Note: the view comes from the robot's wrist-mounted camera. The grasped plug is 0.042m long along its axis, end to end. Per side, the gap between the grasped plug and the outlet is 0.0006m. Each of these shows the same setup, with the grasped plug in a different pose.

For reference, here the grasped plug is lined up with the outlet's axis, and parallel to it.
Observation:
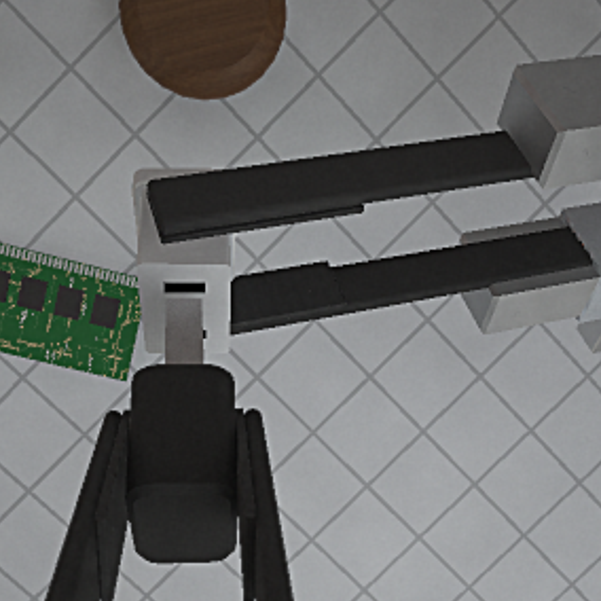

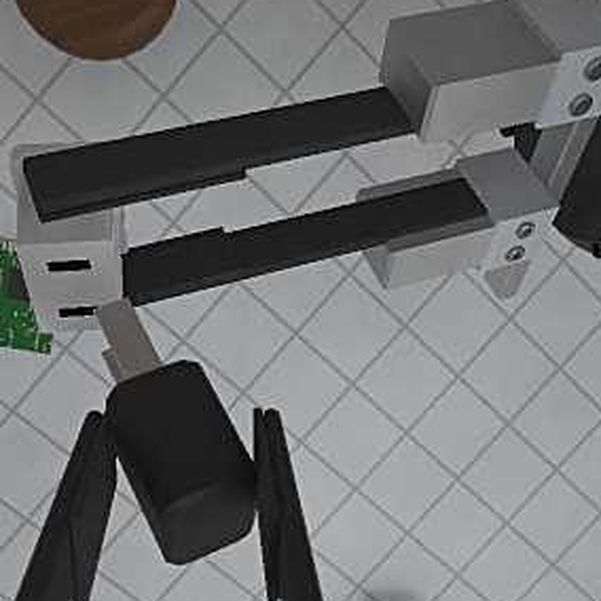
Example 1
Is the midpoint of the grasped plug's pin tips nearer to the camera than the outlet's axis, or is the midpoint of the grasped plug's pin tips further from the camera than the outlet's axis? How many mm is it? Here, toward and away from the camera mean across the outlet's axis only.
1.5 mm nearer
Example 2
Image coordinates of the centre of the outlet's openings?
(74, 289)
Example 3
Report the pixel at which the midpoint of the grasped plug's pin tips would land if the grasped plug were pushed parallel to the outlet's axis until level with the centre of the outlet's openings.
(111, 284)
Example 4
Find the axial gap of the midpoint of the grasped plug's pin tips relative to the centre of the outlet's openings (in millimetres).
9.9

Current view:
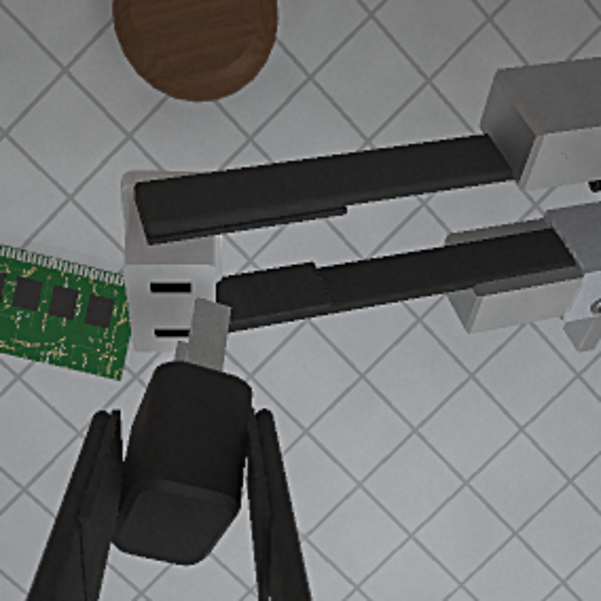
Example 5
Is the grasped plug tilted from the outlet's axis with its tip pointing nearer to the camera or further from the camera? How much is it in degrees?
0°
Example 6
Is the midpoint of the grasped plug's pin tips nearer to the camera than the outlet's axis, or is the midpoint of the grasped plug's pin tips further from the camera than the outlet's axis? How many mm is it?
2.5 mm nearer
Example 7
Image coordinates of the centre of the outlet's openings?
(172, 311)
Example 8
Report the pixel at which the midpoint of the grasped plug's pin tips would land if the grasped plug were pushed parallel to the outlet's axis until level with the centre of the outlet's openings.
(203, 303)
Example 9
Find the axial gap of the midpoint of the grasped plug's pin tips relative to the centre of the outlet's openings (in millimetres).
5.5

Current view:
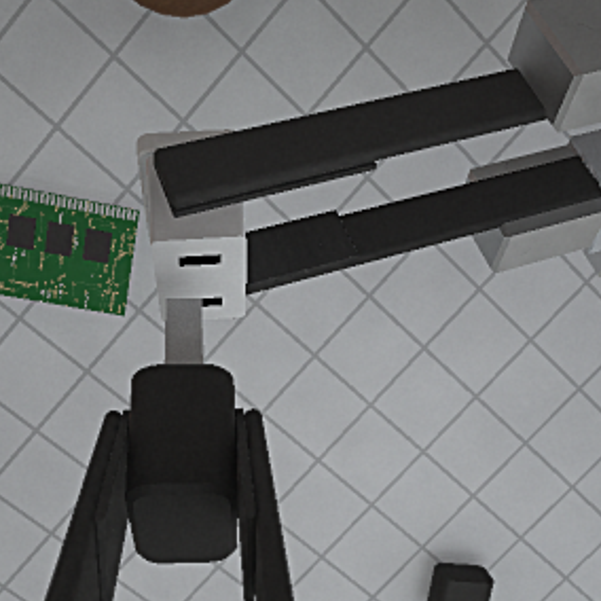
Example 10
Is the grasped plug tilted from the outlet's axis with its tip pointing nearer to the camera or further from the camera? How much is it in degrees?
7° further
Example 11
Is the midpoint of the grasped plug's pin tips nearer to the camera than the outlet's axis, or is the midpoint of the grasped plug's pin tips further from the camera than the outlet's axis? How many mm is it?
3.5 mm further
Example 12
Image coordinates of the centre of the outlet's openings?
(201, 282)
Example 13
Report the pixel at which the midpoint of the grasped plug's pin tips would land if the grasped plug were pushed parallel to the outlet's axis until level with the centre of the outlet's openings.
(183, 294)
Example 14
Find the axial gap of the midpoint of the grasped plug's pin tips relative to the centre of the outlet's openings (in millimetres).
6.5

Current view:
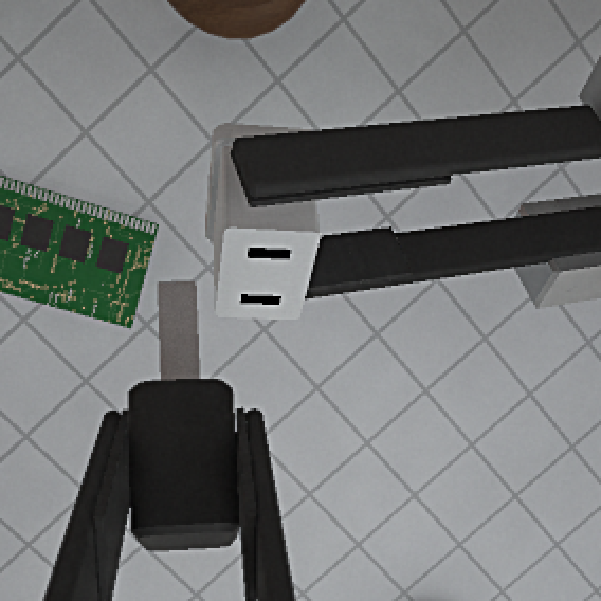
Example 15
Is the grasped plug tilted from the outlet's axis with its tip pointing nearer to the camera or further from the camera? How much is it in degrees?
16° nearer
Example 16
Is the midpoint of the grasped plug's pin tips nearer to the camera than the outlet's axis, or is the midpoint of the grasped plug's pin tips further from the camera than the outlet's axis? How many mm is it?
2.0 mm nearer
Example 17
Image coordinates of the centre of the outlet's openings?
(264, 277)
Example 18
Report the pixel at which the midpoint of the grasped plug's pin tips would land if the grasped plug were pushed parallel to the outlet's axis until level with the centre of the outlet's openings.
(178, 271)
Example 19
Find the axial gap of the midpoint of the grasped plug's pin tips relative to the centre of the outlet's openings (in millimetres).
5.7

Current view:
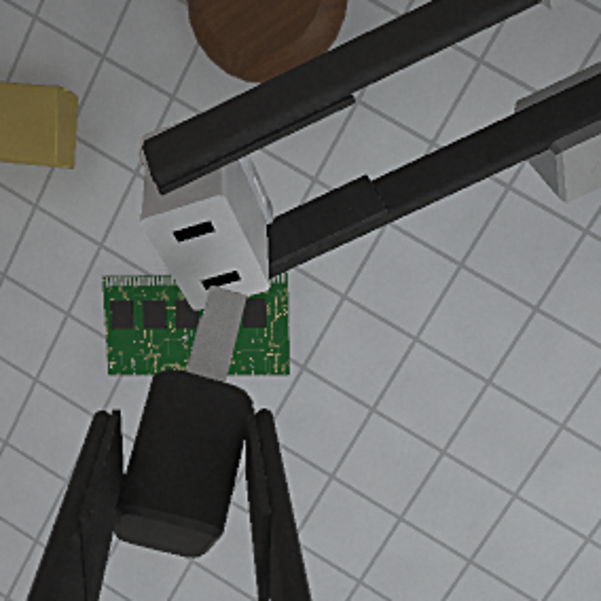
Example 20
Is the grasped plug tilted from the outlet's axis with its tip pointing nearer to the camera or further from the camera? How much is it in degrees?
17° nearer
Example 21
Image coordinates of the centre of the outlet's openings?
(207, 256)
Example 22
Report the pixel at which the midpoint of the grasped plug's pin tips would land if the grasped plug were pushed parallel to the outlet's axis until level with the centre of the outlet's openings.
(222, 256)
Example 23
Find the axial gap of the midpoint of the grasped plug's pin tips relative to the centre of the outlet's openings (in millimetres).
13.3

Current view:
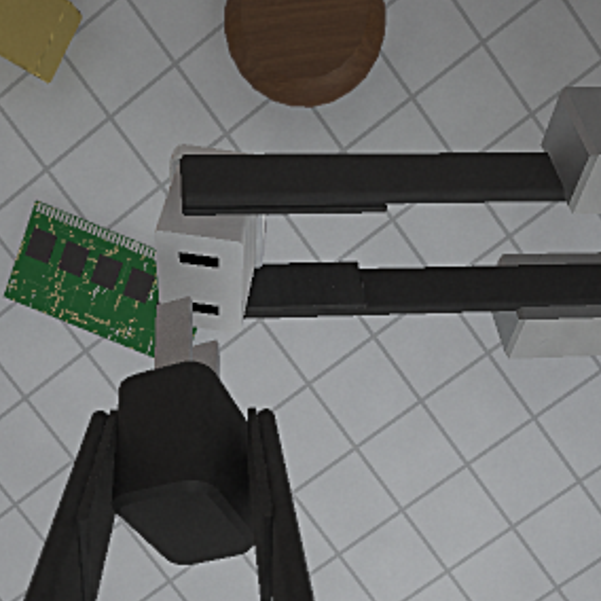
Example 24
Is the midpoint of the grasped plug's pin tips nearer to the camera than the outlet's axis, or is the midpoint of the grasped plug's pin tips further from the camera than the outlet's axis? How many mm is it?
0.5 mm nearer
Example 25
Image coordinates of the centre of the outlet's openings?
(199, 284)
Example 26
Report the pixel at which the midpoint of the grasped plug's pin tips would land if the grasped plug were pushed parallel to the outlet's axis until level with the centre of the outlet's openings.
(200, 283)
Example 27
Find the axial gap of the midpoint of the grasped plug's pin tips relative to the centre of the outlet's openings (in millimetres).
10.7
